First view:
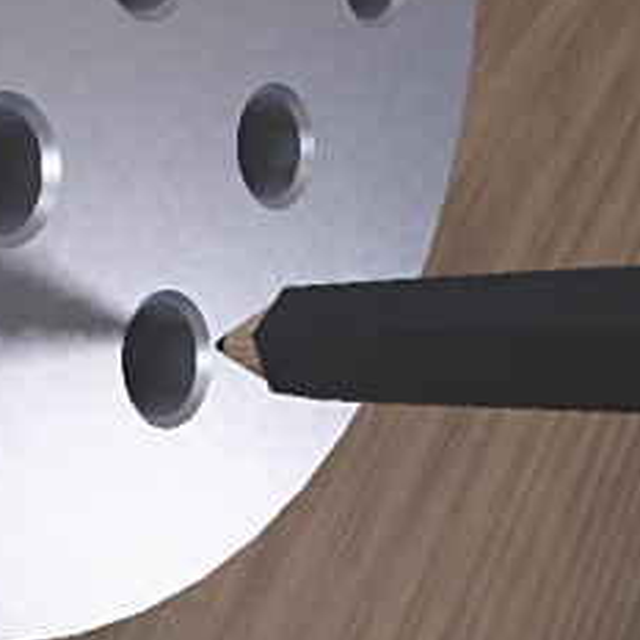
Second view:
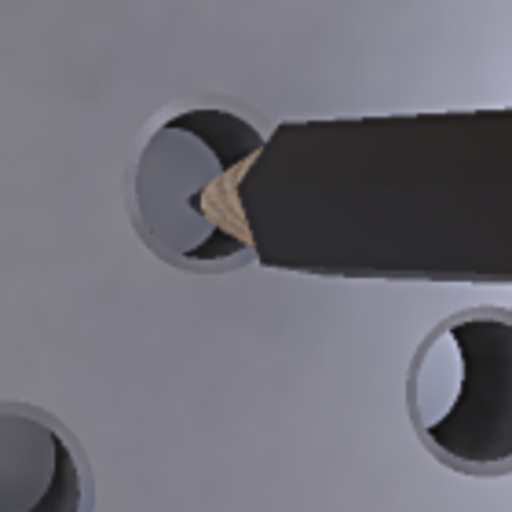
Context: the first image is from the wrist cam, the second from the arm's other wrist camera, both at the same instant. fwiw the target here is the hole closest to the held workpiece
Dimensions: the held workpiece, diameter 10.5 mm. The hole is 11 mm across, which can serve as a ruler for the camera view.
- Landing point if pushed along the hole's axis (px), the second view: x=185, y=203
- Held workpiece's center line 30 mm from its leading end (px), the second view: x=426, y=199
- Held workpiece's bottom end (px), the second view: x=194, y=201
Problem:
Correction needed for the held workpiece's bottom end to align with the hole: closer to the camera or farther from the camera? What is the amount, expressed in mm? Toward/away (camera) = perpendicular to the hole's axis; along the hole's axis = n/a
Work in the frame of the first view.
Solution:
Closer, 1.8 mm
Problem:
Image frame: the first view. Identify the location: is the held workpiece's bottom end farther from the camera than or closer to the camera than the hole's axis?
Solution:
Farther
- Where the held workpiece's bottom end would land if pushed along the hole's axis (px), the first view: x=180, y=344
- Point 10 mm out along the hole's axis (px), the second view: x=229, y=180
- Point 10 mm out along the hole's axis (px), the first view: x=244, y=360
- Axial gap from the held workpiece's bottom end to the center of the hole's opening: 5.1 mm
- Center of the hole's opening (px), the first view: x=168, y=359
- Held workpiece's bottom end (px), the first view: x=219, y=345
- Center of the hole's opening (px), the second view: x=208, y=183
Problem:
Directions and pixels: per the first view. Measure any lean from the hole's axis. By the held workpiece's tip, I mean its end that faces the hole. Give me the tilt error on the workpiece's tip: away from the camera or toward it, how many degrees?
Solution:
Away from the camera, 20.1°
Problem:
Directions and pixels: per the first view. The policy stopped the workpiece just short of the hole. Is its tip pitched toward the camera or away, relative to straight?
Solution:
Its tip is pitched away from the camera.
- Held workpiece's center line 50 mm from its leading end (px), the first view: x=556, y=341
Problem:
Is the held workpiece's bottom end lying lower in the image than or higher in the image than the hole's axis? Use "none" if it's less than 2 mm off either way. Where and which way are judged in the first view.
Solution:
none
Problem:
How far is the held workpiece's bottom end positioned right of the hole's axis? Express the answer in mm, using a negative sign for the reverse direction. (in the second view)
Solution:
-1.8
